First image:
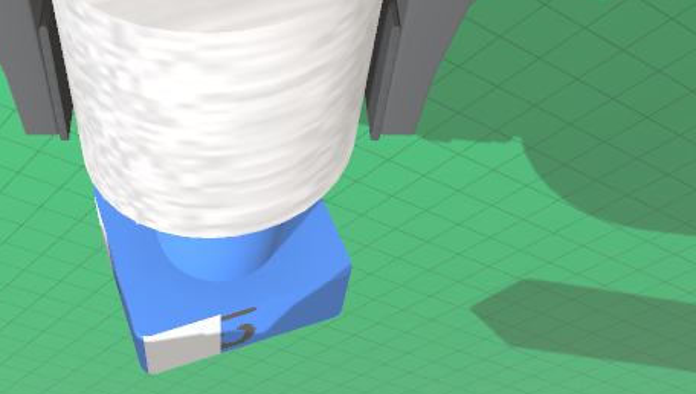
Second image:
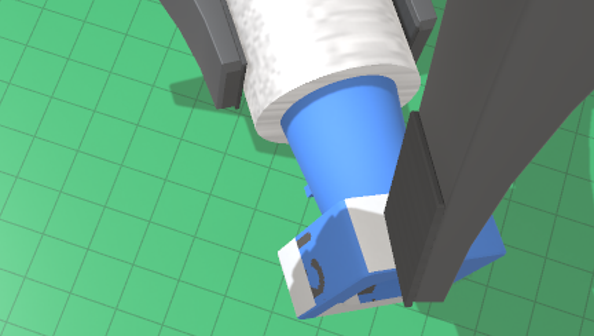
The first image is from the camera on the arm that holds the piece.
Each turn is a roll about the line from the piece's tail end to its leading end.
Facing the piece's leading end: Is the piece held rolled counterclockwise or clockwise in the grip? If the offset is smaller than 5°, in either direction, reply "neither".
Clockwise
